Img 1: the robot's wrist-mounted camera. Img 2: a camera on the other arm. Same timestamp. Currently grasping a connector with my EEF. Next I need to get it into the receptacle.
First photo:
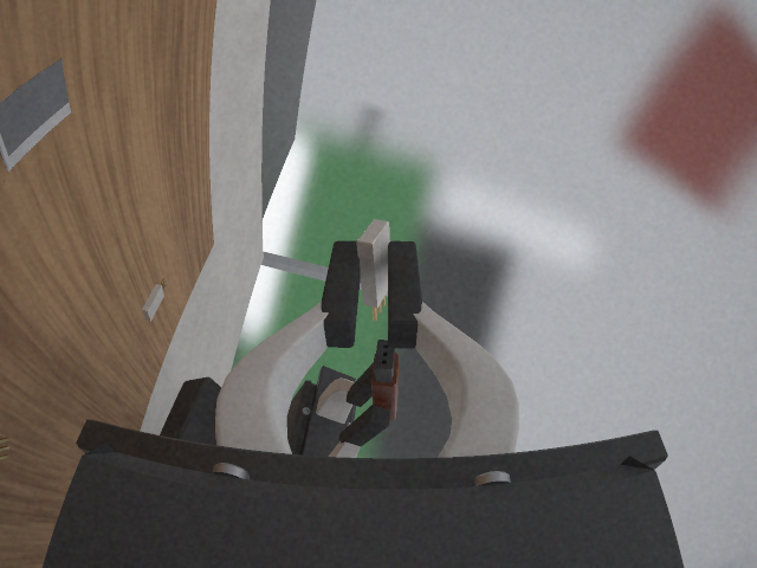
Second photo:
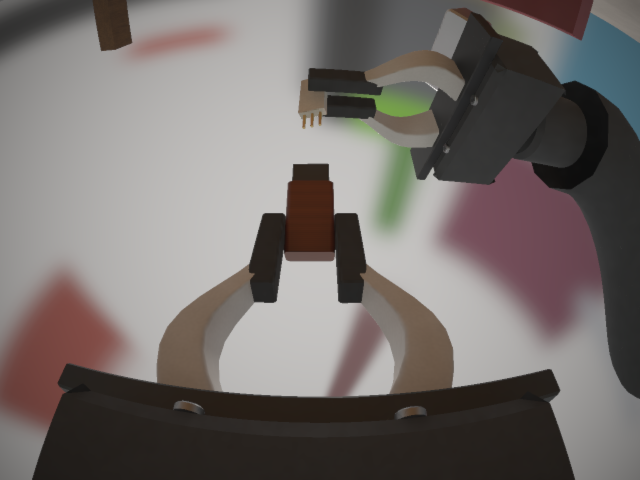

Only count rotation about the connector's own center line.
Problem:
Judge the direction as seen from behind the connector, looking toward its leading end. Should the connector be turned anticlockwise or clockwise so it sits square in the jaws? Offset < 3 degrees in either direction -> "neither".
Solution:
Anticlockwise

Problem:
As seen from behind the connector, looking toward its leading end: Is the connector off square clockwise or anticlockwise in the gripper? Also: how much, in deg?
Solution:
Clockwise, 21 degrees

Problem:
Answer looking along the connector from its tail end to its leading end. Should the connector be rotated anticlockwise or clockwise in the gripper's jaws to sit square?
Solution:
Anticlockwise

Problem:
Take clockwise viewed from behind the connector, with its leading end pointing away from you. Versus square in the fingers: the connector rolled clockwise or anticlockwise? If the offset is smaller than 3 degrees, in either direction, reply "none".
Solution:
Clockwise
